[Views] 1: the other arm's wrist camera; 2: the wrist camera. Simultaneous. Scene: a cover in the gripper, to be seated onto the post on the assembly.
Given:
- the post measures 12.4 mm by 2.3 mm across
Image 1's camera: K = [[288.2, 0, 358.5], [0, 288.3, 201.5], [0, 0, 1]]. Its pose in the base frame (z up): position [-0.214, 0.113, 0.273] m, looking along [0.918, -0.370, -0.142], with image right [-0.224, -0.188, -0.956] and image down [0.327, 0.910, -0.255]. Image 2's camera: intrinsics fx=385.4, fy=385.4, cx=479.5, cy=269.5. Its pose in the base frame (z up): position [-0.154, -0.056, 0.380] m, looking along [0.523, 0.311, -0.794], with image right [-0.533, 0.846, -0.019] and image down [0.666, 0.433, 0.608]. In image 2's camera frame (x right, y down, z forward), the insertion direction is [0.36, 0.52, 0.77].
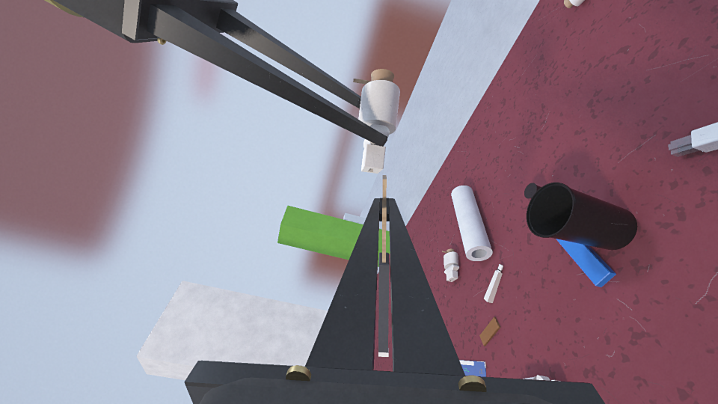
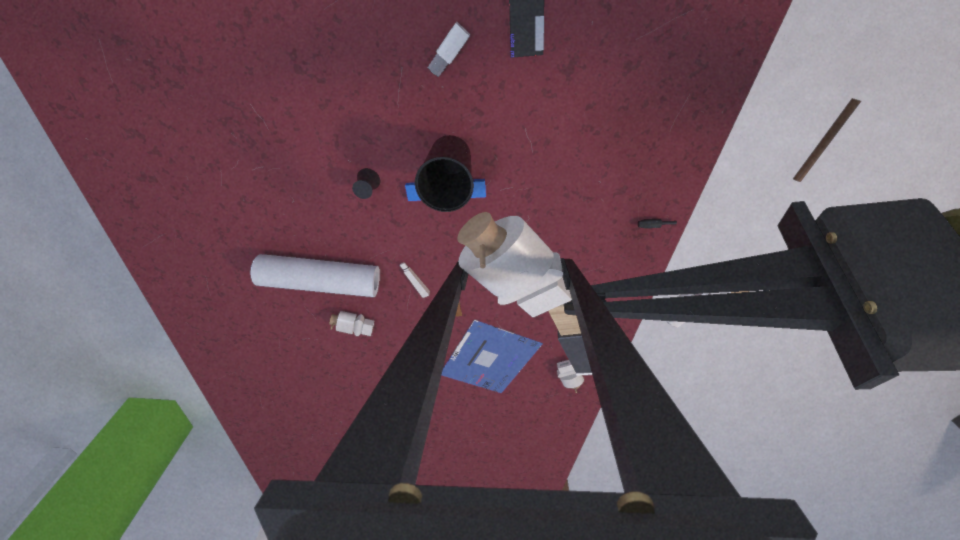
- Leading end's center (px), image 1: (371, 170)
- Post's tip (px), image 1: (384, 177)
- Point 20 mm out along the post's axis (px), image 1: (384, 141)
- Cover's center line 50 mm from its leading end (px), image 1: (381, 85)
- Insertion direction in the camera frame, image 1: [0.02, 0.96, 0.27]
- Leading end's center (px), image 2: (550, 300)
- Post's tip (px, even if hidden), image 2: (552, 289)
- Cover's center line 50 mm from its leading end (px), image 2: (483, 236)
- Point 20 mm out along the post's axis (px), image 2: (542, 267)
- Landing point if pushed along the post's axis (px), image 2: (552, 303)
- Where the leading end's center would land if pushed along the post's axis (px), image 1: (371, 176)
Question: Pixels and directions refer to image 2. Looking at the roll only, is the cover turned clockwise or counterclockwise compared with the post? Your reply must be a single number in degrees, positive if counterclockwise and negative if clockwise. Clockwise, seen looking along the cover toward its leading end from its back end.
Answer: 8
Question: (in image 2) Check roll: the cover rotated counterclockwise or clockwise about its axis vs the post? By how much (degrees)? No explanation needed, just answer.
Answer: Counterclockwise, 8°
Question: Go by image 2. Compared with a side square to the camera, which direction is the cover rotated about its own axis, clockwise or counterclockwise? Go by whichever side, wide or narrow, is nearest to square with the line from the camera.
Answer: Clockwise
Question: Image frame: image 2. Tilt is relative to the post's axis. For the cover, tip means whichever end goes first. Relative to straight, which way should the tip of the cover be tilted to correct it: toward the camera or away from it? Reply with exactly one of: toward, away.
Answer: away
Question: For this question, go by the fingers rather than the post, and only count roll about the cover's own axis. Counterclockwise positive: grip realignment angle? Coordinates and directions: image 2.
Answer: -4°
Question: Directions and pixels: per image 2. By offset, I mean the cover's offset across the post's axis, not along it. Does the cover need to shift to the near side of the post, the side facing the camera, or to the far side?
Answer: far
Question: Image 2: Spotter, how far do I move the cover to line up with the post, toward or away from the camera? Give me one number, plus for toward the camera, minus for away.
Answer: -7 mm
